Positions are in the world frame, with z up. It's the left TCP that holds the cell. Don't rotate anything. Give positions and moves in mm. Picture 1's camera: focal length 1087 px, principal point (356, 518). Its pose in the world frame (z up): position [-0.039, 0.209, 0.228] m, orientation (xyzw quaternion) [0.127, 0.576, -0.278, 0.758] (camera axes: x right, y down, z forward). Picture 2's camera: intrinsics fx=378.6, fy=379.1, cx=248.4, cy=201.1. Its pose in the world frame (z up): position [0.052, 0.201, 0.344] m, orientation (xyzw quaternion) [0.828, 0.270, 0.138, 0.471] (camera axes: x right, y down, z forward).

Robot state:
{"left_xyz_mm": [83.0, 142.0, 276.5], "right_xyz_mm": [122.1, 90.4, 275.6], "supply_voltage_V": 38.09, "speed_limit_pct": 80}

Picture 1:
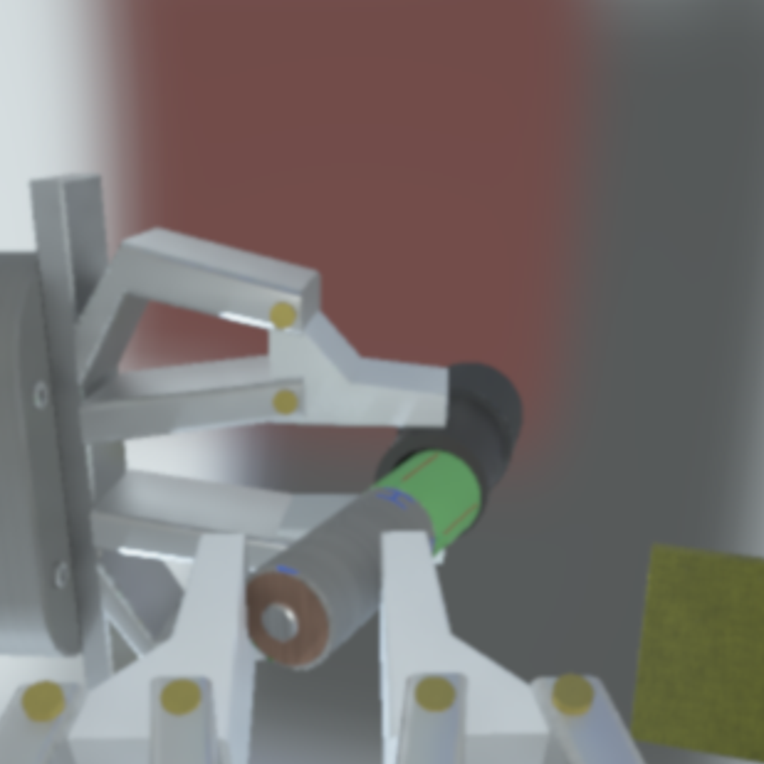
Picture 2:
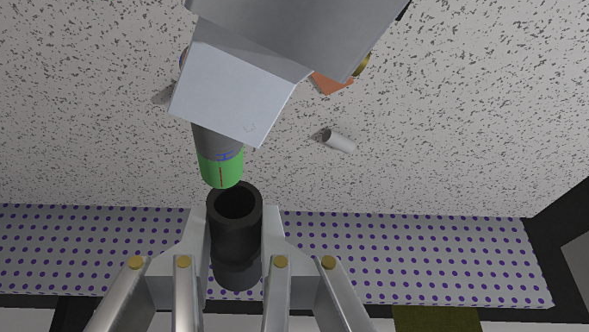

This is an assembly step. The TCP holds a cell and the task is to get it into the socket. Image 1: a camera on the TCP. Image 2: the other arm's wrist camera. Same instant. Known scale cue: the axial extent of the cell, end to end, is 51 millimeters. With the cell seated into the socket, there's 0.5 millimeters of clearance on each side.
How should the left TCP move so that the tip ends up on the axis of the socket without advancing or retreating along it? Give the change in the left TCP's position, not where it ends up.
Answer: [3.1, 2.6, 3.5]
